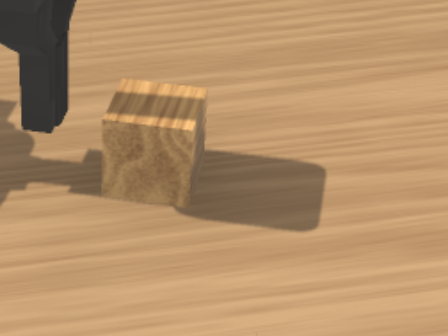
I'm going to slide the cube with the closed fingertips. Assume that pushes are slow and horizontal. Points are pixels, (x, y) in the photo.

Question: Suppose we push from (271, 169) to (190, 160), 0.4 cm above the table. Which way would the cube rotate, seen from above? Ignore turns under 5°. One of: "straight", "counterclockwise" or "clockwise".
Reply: counterclockwise
